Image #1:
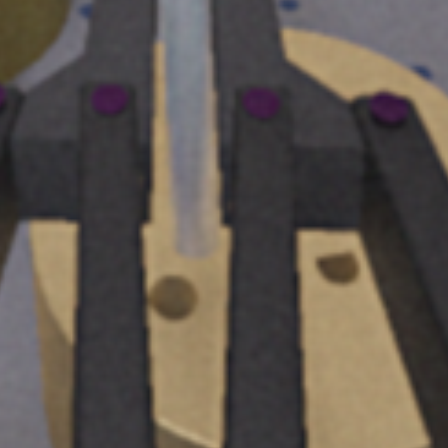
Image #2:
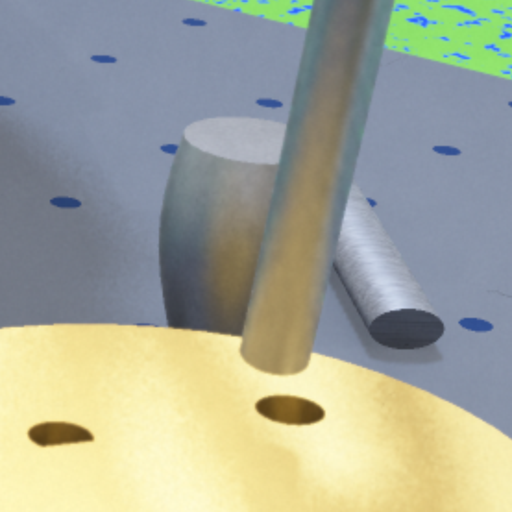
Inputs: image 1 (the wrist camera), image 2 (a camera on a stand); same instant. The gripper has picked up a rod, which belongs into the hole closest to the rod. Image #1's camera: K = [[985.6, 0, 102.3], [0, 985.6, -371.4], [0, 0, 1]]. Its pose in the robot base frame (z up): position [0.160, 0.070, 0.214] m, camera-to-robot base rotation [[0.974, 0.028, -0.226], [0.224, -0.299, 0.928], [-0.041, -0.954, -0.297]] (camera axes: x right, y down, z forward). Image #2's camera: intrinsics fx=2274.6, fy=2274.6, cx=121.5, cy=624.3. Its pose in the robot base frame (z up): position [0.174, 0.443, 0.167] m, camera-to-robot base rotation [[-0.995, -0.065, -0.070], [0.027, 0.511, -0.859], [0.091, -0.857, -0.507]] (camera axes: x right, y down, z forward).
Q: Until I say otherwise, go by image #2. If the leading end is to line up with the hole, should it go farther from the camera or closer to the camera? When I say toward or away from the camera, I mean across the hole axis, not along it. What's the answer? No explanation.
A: farther
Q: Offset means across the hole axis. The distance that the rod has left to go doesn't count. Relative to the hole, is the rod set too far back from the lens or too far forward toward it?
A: Too far forward toward the lens, 5 mm.
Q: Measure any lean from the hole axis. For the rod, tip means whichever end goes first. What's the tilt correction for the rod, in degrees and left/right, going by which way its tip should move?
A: 4° right
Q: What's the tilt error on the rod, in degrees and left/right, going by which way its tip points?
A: 4° left
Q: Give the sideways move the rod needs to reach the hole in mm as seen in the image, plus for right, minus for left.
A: +3 mm
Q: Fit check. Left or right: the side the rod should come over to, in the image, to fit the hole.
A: Right
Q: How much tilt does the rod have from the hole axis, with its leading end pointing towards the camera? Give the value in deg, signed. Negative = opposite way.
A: -9
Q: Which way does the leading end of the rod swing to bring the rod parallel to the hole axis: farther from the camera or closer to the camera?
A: closer
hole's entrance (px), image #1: (173, 297)
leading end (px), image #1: (195, 241)
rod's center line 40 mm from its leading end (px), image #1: (186, 23)
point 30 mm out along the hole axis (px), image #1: (169, 159)
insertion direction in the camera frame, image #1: [0.04, 0.95, 0.30]
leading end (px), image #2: (274, 355)
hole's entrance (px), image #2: (290, 409)
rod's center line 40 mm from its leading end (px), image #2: (345, 39)
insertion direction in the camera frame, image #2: [-0.09, 0.86, 0.51]
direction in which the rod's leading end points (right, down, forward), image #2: [-0.14, 0.75, 0.64]
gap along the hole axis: 9 mm
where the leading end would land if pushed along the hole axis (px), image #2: (265, 422)
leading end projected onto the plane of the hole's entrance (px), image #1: (196, 279)
